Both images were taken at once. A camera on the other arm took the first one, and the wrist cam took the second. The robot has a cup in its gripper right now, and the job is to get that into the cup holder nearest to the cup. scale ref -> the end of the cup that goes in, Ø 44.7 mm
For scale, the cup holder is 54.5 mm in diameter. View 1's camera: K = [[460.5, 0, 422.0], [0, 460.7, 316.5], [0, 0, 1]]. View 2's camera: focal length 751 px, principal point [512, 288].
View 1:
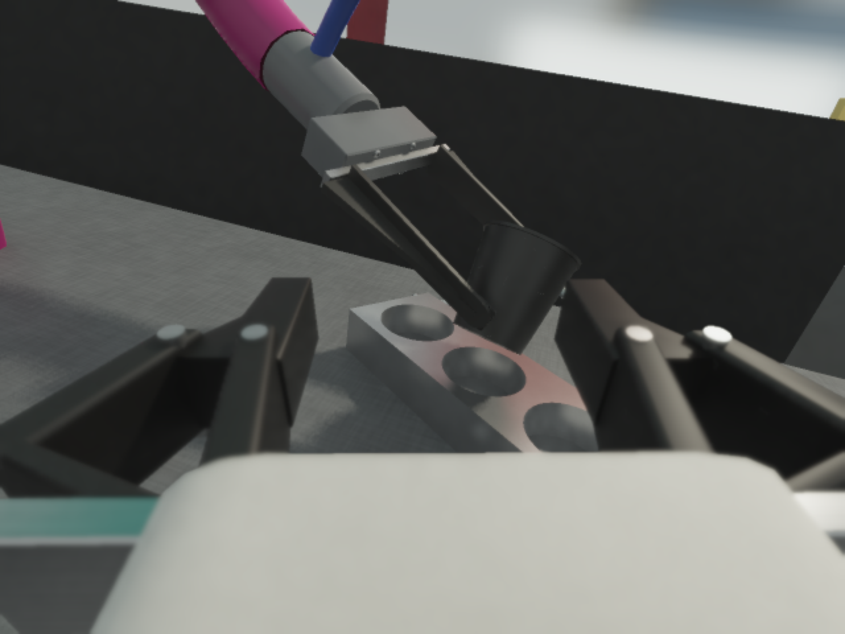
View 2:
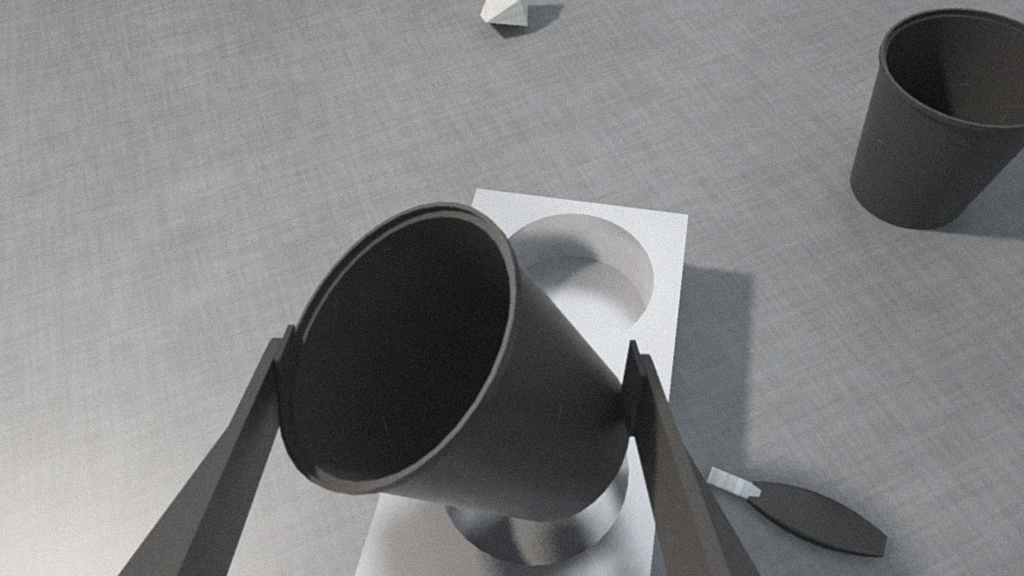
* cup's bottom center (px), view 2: [552, 433]
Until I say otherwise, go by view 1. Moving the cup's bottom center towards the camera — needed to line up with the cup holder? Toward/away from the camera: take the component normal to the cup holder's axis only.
no
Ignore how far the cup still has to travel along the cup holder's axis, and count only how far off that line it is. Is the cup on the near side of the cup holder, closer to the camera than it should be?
Yes
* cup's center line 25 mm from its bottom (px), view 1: [504, 301]
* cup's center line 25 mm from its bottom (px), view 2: [496, 400]
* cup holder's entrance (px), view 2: [532, 466]
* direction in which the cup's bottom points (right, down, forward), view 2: [0.57, 0.45, 0.69]
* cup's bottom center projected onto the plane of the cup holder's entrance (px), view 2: [553, 468]
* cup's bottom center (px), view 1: [486, 339]
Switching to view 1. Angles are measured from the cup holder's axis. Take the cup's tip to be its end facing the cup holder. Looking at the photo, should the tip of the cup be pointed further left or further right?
It should be pointed further right.
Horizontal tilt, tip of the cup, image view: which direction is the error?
Left
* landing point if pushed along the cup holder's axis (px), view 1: [477, 372]
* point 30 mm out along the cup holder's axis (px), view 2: [529, 423]
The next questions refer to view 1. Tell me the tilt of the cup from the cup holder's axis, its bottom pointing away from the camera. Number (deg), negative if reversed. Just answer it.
-29.6
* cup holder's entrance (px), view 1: [483, 369]
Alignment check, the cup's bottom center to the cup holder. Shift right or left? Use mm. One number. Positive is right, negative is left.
3.1
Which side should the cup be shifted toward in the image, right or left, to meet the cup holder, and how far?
Right, 3.1 mm
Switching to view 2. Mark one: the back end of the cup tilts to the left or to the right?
left
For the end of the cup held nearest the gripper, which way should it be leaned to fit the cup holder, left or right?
right
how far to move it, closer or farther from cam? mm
farther, 0.9 mm
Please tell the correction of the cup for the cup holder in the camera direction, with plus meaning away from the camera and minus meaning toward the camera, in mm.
+0.9 mm
